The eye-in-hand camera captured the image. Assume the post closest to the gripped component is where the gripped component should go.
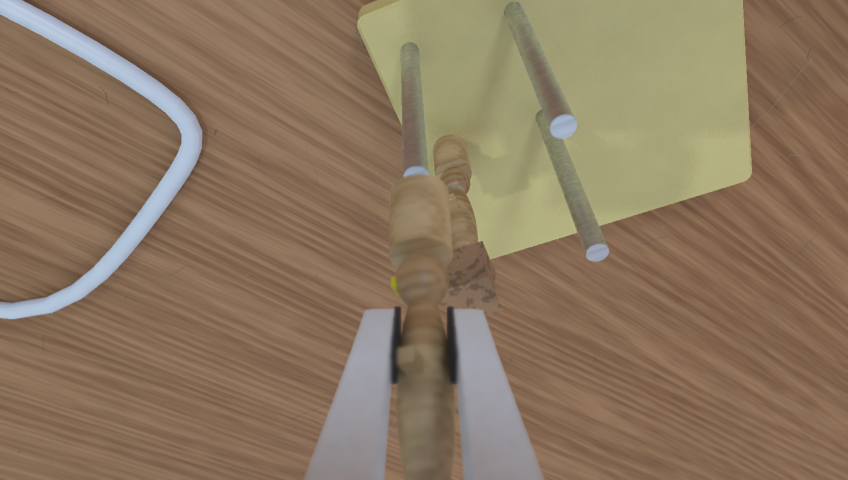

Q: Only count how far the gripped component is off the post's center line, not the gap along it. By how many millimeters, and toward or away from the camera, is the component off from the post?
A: 4 mm toward the camera.

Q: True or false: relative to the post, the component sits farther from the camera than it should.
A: False

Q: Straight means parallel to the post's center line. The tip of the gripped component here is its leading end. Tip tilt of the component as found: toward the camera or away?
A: As found, the tip is tilted 14° toward the camera.
